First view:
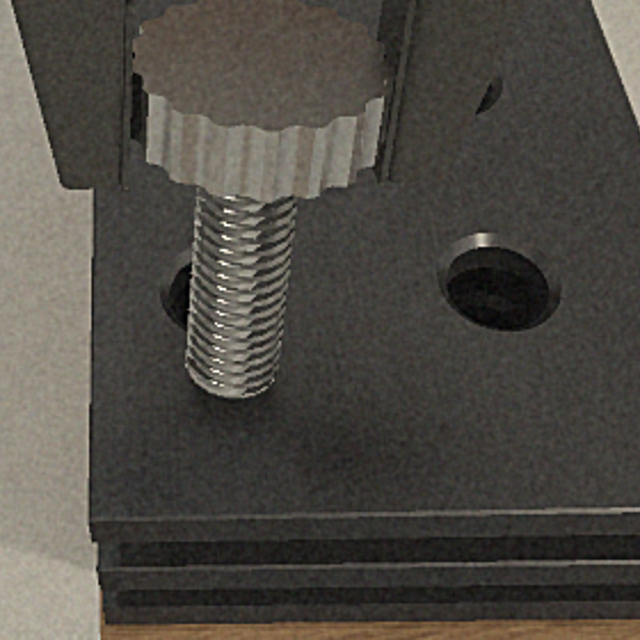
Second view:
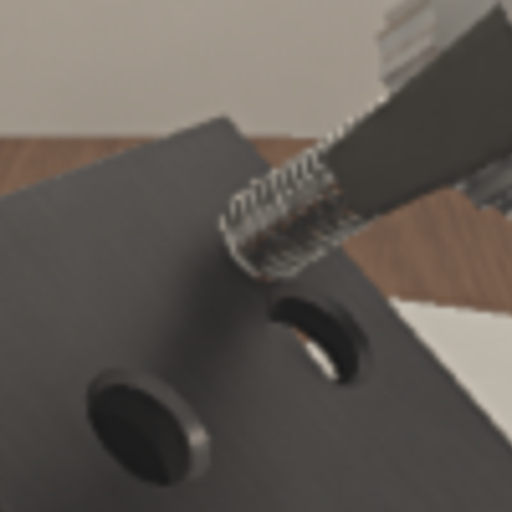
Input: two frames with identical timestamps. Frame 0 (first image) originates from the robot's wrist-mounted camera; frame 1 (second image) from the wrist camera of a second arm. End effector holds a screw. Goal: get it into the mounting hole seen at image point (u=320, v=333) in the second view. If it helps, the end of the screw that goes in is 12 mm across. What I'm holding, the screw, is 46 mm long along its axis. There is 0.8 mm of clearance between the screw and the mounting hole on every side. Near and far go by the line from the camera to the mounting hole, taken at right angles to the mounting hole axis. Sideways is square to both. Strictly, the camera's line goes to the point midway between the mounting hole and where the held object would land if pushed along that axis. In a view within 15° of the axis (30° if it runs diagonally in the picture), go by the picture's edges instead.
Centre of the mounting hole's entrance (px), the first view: [218, 289]
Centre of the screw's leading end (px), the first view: [231, 367]
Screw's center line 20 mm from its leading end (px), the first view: [242, 246]
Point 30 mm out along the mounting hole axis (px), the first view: [217, 145]
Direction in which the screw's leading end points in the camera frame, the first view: [0.00, 0.84, 0.54]
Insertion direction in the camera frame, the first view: [0.08, 0.69, 0.72]
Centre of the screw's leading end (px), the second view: [255, 240]
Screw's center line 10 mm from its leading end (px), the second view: [308, 205]
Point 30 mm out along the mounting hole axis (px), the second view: [464, 176]
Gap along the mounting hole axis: 2.4 mm
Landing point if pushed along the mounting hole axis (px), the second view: [244, 252]
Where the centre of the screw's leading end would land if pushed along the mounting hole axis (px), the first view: [231, 377]

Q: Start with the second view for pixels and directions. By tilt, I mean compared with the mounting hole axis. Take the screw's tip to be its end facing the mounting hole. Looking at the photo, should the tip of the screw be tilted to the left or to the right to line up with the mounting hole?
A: To the right.

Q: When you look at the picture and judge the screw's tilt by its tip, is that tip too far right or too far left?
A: The tip is too far left.

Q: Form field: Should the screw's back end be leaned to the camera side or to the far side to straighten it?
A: The back end should be leaned 7° to the far side.

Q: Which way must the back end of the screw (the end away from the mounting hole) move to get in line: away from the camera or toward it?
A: Away from the camera

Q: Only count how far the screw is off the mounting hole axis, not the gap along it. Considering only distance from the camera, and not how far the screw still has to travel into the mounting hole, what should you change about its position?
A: Move it closer to the camera

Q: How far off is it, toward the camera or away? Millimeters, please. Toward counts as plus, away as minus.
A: -2.0 mm
